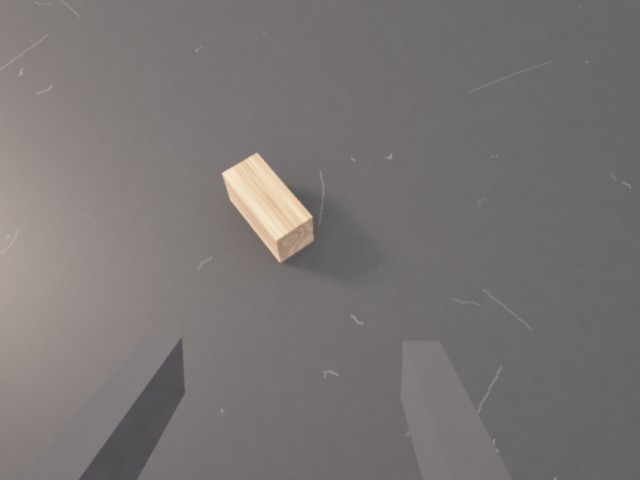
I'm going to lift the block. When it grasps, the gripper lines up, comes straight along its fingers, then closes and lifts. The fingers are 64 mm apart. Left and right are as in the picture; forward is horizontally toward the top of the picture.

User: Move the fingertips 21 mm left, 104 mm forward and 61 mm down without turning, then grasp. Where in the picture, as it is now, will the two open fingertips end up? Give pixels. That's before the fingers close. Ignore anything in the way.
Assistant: (199, 185) and (326, 187)

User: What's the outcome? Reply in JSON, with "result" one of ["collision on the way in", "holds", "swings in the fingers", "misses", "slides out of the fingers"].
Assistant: {"result": "holds"}

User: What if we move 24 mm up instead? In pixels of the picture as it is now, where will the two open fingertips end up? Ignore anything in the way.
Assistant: (160, 340) and (414, 344)

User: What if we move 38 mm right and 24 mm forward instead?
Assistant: (312, 288) and (514, 291)

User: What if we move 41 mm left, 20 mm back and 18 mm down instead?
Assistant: (58, 444) and (264, 448)

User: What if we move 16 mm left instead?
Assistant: (129, 362) and (345, 366)
